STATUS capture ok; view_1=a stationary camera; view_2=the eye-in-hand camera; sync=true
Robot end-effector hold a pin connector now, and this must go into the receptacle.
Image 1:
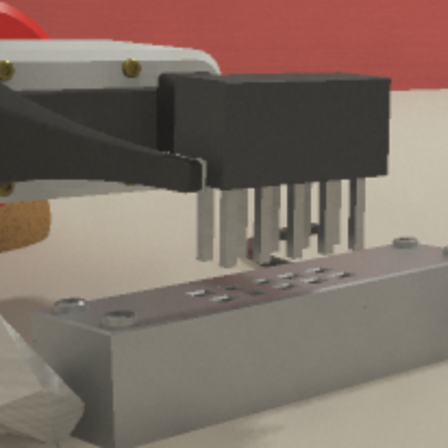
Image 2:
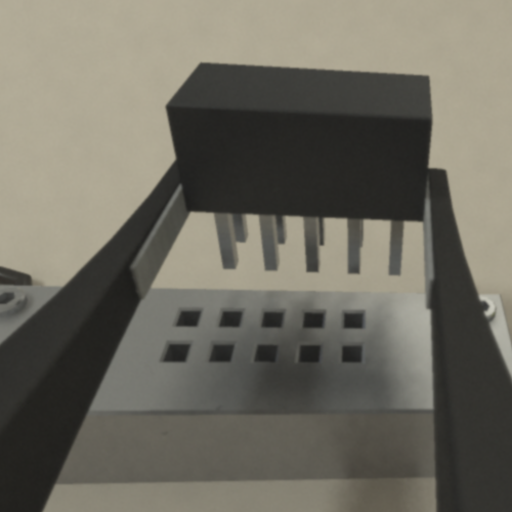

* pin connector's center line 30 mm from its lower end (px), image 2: (310, 124)

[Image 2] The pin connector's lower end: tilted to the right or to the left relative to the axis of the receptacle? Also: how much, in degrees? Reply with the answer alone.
right, 1°
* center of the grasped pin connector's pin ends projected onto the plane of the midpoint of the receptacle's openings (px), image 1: (283, 298)
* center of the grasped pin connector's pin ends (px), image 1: (282, 254)
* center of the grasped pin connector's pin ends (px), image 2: (316, 254)
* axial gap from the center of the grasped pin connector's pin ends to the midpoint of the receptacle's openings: 9.1 mm
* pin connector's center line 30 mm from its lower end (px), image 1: (285, 109)

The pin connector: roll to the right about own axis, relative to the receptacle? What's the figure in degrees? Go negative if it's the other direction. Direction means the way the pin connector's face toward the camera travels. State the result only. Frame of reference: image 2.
-3

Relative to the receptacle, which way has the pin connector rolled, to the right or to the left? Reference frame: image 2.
left
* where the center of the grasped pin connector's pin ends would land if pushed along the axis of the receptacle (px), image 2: (316, 286)
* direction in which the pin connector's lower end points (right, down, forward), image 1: [-0.04, 0.99, 0.11]

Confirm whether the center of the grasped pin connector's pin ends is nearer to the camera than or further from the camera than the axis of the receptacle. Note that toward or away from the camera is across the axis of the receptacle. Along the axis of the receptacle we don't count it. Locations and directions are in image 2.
further

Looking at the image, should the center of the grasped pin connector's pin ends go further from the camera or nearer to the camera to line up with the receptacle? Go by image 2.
nearer
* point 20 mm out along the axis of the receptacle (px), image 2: (262, 258)
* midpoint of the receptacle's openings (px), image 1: (274, 283)

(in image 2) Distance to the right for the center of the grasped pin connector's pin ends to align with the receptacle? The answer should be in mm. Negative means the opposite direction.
-9.8

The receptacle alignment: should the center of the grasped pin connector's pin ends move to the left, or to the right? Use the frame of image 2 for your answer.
left
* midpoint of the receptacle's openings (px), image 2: (269, 334)

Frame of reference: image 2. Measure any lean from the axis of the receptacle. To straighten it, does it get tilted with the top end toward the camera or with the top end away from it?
Top toward
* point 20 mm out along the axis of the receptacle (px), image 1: (272, 192)
